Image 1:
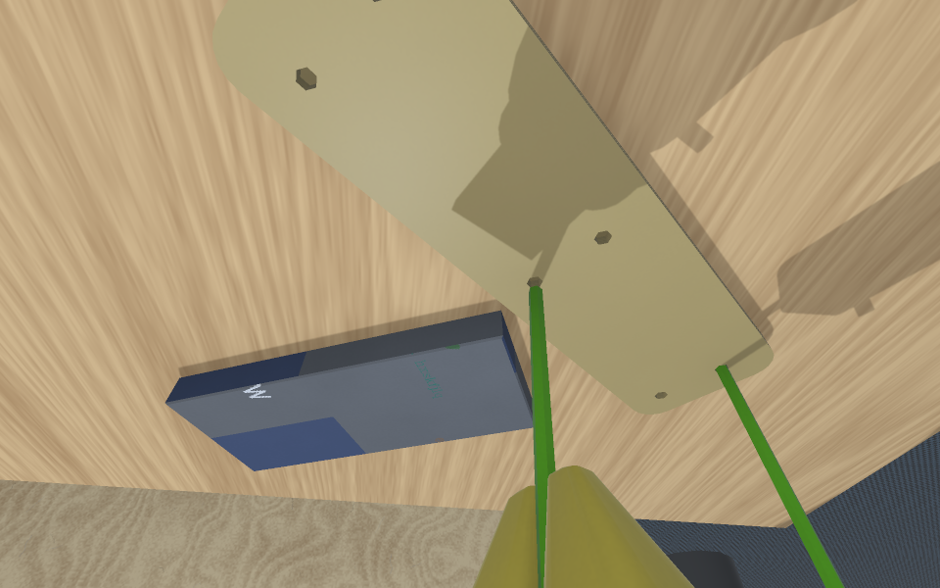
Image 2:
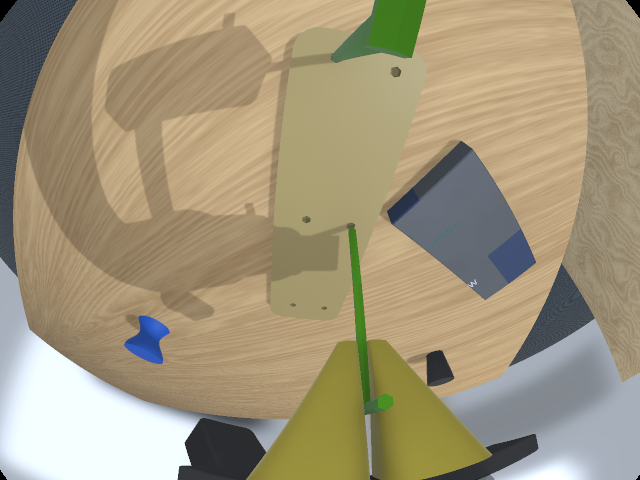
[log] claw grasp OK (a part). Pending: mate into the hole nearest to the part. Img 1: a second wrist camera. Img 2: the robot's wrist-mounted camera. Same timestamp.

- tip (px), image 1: (535,290)
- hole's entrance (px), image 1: (534,282)
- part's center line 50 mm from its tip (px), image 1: (544,461)
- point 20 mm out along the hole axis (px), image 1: (543,337)
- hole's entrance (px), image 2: (350,225)
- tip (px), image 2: (351,230)
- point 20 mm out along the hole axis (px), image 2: (355,255)
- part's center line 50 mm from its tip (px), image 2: (360,332)
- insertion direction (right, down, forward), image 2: [0.00, -0.67, 0.74]
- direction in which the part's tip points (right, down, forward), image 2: [0.01, -0.75, 0.66]
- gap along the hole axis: 3.1 mm
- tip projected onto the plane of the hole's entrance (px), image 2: (351,226)
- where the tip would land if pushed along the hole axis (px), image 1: (534,282)

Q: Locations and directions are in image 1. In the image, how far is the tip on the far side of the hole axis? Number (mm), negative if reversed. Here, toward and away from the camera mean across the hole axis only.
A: 0.1

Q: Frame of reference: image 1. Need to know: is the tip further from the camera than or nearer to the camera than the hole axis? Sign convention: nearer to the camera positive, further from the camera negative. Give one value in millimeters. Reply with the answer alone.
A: -0.1

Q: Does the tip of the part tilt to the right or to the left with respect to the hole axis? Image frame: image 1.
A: right

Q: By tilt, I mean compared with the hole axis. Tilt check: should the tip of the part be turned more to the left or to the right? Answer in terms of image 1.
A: left

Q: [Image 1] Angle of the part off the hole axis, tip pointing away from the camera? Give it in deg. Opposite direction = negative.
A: 5

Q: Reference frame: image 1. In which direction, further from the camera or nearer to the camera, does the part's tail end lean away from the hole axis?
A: nearer

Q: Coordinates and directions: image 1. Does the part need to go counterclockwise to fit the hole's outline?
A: No

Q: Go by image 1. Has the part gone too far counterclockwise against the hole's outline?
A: Yes
